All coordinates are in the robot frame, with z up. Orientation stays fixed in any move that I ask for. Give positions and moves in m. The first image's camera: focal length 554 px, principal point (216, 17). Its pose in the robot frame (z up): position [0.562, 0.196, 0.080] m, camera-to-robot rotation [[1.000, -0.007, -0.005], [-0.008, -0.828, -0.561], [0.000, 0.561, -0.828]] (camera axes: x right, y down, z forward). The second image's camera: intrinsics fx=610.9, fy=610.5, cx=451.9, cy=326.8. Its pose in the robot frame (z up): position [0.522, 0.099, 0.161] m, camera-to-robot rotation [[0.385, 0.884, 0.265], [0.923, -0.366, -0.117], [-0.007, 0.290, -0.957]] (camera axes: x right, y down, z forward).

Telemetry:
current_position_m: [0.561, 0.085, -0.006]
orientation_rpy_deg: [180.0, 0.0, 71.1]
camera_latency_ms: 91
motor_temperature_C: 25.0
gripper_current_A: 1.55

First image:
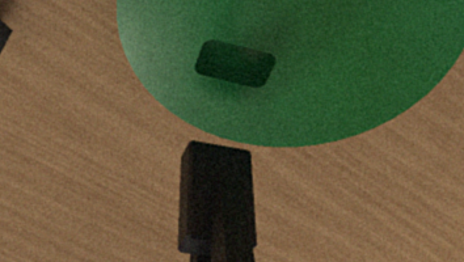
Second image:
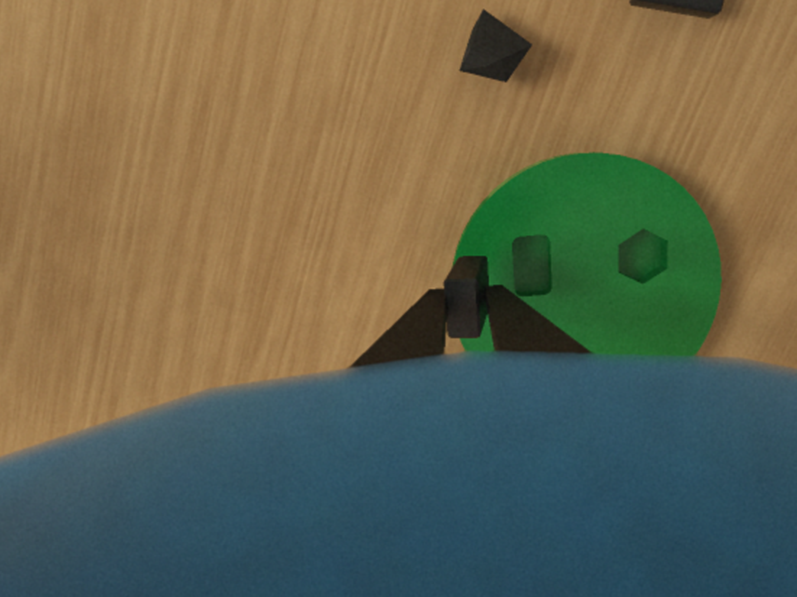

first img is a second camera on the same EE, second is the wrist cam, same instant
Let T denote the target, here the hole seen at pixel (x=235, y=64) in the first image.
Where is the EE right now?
[0.561, 0.085, -0.006]
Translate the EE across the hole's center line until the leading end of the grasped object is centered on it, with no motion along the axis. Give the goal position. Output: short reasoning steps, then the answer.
Now at [0.561, 0.085, -0.006]
Move by [0.005, 0.018, 0.000]
x: 0.561 + 0.005 = 0.566
y: 0.085 + 0.018 = 0.103
z: -0.006 + 0.000 = -0.006
Answer: [0.566, 0.103, -0.006]
